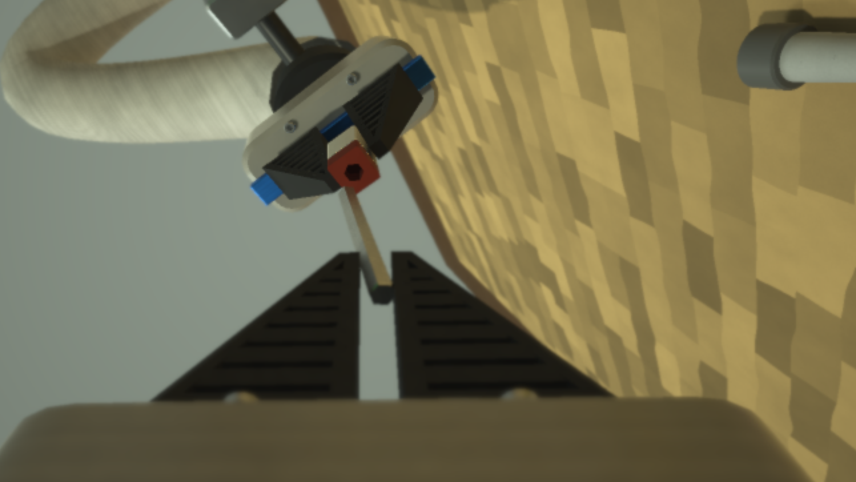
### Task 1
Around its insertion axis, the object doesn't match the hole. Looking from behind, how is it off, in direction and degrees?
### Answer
Clockwise by 14.6°

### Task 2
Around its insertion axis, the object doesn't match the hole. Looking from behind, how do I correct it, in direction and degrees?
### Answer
Counter-clockwise by 14.6°

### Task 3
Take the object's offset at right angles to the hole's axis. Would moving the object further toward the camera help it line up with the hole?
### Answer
Yes

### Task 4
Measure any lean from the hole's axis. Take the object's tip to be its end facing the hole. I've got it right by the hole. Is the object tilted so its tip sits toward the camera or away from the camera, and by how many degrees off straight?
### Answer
Tip away from the camera, 3.0°

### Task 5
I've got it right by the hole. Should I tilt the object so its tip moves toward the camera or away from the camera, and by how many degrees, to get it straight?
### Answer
Tip toward the camera, 3.0°

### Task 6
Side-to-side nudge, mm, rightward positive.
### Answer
2.8 mm

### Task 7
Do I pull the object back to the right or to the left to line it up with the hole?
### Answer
right

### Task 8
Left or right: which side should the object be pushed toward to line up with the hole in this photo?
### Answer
right

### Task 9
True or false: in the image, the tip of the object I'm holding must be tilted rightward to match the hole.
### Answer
True

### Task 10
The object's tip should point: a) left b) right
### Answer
b
